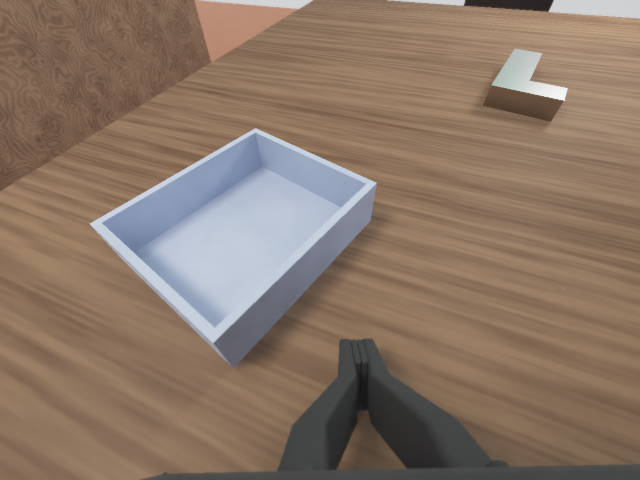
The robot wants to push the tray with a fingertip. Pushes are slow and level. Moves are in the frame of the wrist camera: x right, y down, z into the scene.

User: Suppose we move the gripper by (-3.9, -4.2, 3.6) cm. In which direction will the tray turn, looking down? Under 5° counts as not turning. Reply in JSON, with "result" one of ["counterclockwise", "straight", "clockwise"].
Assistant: {"result": "straight"}
